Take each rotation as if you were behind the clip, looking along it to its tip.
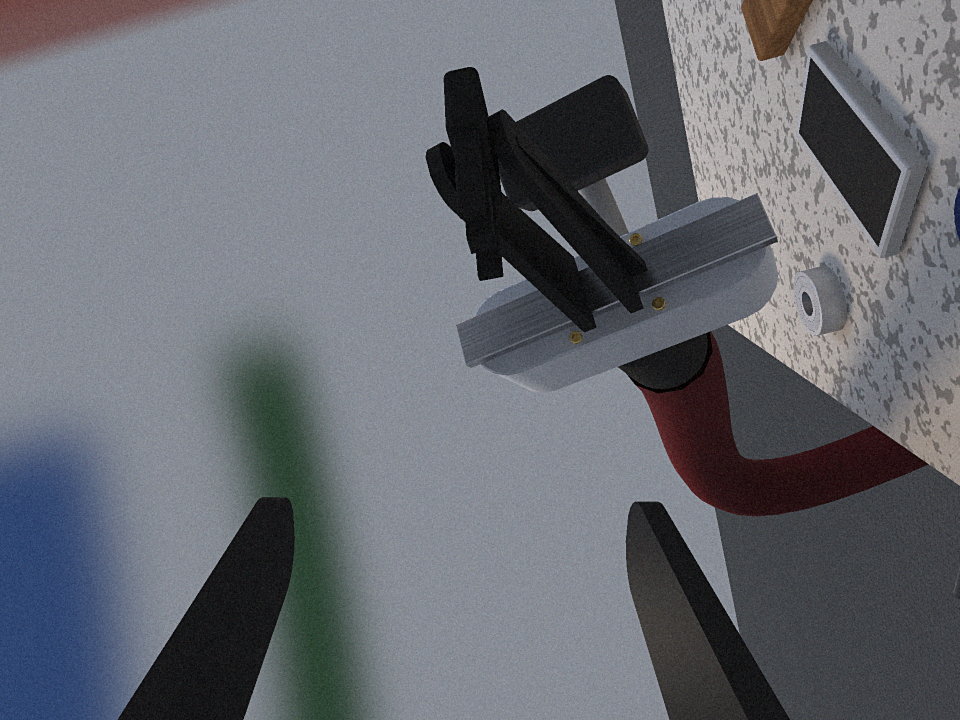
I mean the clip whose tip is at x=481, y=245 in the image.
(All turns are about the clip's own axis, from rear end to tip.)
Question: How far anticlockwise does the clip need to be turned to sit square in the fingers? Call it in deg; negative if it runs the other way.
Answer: -18
